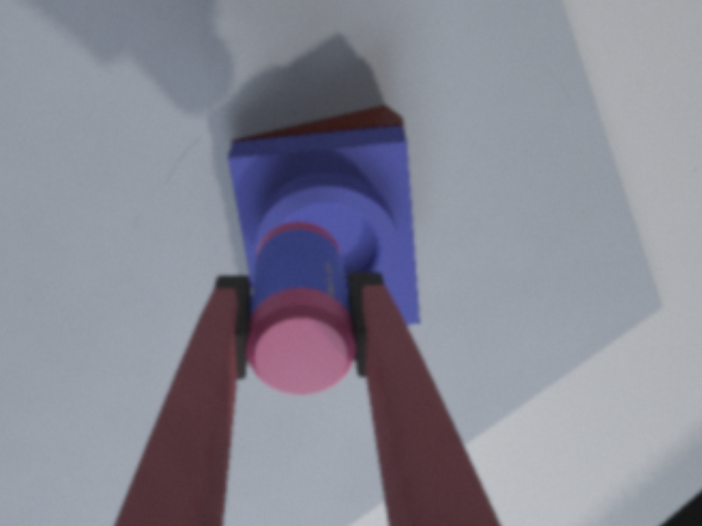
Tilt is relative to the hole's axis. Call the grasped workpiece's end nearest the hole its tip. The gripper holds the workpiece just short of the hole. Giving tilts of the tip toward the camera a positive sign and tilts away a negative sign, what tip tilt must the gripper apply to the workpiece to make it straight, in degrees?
+3°
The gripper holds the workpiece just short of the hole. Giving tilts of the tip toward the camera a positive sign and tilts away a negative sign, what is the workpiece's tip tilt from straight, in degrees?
-3°
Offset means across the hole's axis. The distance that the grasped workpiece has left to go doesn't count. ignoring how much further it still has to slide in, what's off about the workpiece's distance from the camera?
it's too close
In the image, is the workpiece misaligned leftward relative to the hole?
Yes
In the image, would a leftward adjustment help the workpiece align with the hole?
No
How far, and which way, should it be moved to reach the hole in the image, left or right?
9 mm right
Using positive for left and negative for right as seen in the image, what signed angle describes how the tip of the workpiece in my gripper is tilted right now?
3°
